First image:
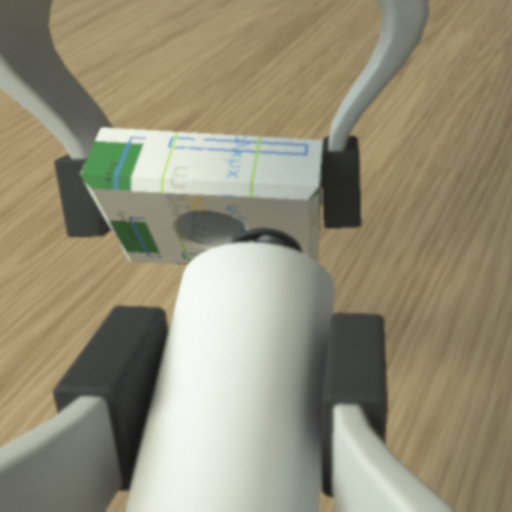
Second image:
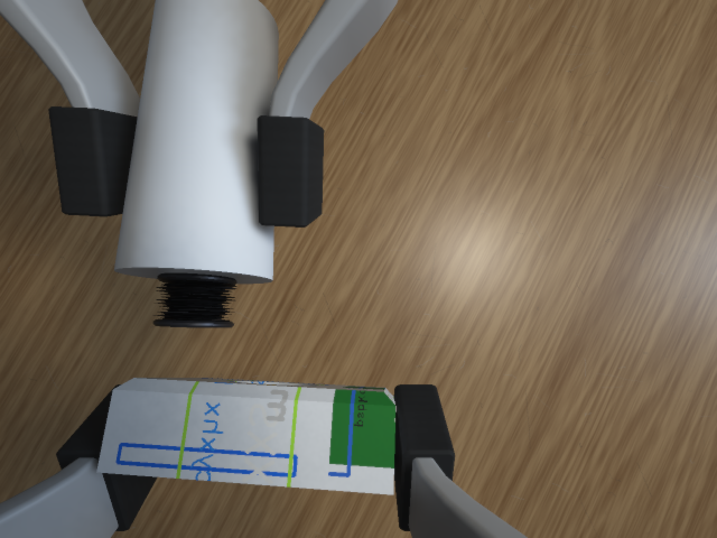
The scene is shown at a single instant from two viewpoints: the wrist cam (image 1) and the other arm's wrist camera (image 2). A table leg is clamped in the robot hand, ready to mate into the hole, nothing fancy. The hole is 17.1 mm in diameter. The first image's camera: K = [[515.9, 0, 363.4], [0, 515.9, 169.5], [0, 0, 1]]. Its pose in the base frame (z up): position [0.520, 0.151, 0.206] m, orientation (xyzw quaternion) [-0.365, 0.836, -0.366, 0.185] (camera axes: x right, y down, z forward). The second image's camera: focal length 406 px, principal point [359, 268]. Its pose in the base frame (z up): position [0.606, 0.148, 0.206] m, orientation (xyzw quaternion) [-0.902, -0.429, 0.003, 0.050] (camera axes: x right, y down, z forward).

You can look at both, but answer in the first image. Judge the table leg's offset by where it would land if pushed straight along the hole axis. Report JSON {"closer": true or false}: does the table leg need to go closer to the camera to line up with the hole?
{"closer": false}
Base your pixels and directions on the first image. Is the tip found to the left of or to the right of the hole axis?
Right
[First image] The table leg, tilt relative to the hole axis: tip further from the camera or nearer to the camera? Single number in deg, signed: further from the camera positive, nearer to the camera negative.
+8
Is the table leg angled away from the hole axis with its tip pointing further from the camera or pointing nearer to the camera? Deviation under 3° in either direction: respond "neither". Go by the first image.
Further
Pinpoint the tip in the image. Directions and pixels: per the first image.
[266, 249]
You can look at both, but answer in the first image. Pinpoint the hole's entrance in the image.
[211, 231]
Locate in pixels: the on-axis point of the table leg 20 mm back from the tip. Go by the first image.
[253, 335]
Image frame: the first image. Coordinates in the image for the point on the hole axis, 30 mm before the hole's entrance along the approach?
[183, 355]
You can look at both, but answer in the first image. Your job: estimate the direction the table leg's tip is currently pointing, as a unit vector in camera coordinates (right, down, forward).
[-0.01, -0.69, 0.73]
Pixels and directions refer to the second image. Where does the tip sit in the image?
[194, 326]
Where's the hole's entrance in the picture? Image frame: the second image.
[277, 383]
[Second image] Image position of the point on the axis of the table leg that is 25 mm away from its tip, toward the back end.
[204, 207]
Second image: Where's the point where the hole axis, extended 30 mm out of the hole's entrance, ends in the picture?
[290, 253]
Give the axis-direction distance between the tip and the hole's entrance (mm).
10.5
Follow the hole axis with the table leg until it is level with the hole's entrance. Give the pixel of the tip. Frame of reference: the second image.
[186, 379]
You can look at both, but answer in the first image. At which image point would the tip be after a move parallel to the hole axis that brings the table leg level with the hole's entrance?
[272, 209]
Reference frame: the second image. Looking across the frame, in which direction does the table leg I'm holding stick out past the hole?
To the left.
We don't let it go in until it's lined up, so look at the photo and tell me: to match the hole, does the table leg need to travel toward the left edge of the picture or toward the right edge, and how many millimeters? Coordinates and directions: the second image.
Toward the right edge, 18.2 mm
